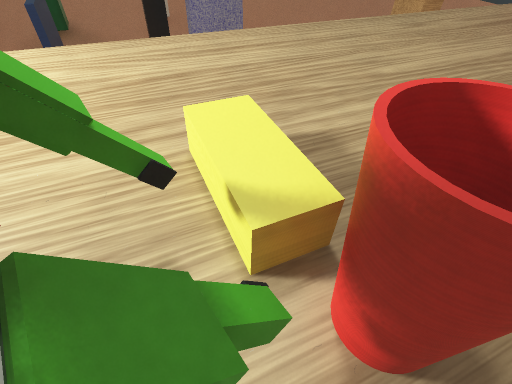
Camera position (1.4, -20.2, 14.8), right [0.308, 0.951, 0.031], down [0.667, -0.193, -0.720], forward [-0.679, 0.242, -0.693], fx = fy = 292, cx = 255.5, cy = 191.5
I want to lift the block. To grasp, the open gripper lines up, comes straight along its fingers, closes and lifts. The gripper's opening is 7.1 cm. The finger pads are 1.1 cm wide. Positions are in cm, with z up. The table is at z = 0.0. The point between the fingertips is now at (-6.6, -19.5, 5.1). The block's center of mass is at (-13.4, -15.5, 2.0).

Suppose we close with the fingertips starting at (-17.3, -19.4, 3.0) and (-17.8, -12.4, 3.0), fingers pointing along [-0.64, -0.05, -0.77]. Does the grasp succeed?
Yes.
